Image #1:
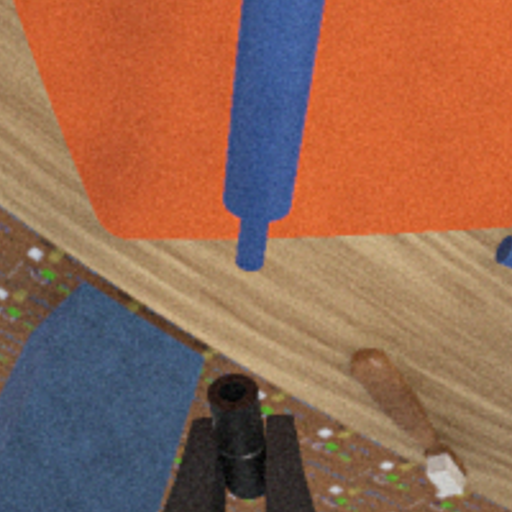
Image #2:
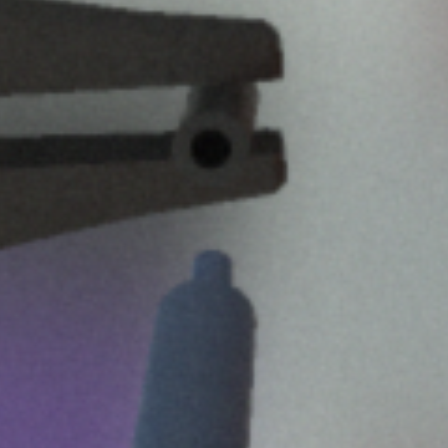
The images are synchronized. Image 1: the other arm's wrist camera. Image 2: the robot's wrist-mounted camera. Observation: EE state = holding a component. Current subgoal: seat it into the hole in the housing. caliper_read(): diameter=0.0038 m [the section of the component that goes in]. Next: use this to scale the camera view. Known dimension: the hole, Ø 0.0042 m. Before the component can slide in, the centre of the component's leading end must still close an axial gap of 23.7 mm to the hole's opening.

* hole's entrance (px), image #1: [232, 391]
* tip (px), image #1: [249, 263]
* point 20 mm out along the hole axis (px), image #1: [215, 292]
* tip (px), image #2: [212, 267]
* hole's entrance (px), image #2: [210, 149]
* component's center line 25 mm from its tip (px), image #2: [194, 415]
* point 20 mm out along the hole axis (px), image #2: [197, 203]
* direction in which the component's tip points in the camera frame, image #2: [0.01, -0.43, 0.90]
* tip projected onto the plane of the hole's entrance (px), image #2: [227, 196]
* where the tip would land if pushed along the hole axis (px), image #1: [265, 383]

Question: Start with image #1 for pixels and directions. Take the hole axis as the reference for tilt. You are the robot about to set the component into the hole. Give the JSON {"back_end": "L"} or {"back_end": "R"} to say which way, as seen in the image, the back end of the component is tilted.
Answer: {"back_end": "R"}

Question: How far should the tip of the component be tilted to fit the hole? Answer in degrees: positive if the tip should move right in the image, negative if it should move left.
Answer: +10.8°

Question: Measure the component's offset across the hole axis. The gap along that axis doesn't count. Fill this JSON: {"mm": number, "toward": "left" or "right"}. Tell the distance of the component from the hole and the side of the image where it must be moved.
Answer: {"mm": 5.1, "toward": "left"}

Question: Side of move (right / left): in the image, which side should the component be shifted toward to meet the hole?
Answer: Left

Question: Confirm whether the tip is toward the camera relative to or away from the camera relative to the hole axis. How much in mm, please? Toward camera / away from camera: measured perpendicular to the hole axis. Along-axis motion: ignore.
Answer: away, 0.8 mm

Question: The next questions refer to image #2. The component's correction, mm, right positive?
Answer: -2.6 mm

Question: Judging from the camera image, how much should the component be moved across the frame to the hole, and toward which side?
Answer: 2.6 mm toward the left
